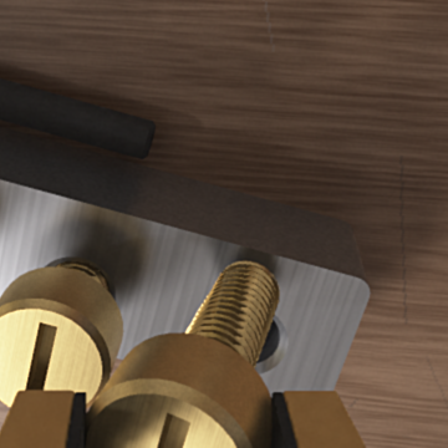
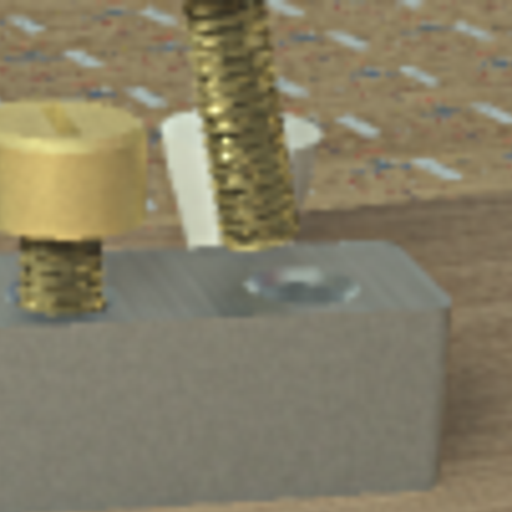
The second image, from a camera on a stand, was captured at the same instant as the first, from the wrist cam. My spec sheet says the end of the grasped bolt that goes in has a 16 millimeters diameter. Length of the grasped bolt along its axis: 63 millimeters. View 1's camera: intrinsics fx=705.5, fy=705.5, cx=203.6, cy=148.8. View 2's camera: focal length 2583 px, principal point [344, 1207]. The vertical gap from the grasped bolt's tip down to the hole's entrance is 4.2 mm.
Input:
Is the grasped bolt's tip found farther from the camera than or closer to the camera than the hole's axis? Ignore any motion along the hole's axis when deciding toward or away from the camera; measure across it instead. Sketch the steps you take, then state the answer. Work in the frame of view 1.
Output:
View 1: tip at [248, 289], hole at [246, 340]
View 2: tip at [260, 236], hole at [303, 285]
Let g be the gap along the axis, d the offset away from view 1's camera, and s the offset to the right in view 1
s ≈ -0.1 mm
In view 1 it looks -12.0 mm out along the axis: 0.55 g + 0.83 d = -12.0
In view 2 it looks 8.4 mm out along the axis: 0.96 g - 0.26 d + 0.15 s = 8.4
Solving: g = 4.1 mm, d = -17.2 mm
Answer: Closer

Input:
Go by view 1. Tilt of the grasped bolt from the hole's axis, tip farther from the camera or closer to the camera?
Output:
Farther

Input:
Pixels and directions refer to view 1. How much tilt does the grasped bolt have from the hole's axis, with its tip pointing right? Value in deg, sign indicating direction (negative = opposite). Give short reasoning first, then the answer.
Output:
Tip at [248, 289]
50 mm back along its center line: [187, 417]
If it were straight, that would be at [242, 432]
The difference has a component of 55.3 px left
At about 5.68 px/mm, that's 55.3 / 5.68 = 9.7 mm
Its tail end leans asin(9.7 / 50) = 11° that way, so its tip points right
Answer: 11
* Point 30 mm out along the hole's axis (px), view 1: [243, 420]
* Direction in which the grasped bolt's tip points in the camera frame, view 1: [0.27, -0.27, 0.92]
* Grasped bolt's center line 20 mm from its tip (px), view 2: [243, 127]
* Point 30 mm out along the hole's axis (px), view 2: [310, 114]
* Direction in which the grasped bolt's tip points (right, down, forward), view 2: [0.13, 0.75, 0.64]
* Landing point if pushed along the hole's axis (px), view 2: [259, 259]
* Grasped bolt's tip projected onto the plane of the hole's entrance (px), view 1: [249, 280]
